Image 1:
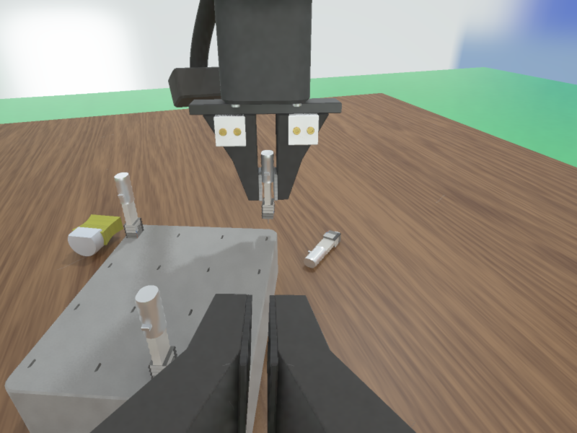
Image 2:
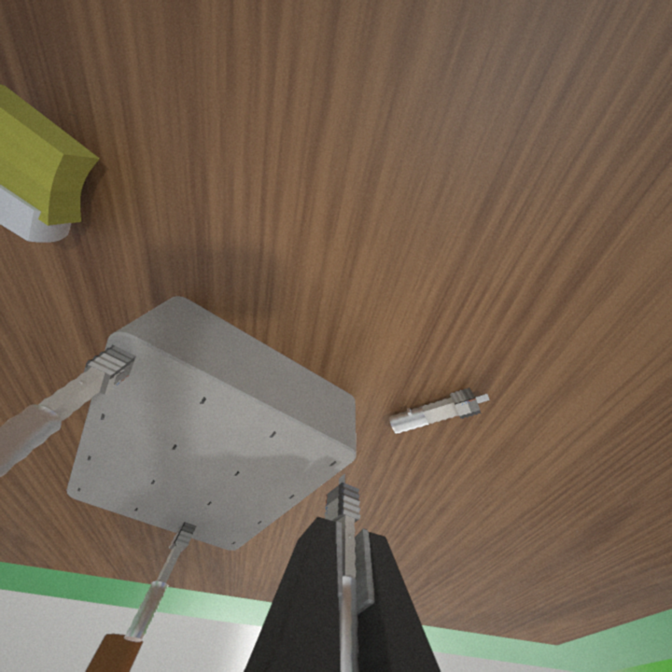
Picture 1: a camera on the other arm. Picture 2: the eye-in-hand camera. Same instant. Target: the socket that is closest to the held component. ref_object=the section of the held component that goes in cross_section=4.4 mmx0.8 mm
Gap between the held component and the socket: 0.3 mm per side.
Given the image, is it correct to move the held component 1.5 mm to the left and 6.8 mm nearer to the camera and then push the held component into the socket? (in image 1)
Yes. It's already straight, so go ahead.
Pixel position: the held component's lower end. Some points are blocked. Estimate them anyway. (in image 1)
[268, 222]
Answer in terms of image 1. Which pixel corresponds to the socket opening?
[266, 238]
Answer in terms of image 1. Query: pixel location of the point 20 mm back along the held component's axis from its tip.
[268, 196]
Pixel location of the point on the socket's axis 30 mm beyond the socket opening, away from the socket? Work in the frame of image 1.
[265, 198]
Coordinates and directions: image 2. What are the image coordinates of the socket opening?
[333, 463]
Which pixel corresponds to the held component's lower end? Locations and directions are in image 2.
[342, 476]
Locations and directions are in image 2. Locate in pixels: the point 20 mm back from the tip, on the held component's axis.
[341, 535]
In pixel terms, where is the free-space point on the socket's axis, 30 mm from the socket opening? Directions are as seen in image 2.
[327, 547]
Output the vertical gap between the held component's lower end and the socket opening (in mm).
8.5
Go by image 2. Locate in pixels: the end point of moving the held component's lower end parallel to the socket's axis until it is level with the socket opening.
[343, 456]
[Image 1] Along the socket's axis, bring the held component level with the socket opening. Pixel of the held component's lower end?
[268, 233]
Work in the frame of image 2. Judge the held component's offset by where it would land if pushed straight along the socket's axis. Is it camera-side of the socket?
Yes.
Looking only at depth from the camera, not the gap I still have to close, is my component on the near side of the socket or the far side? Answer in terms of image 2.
It's on the near side.
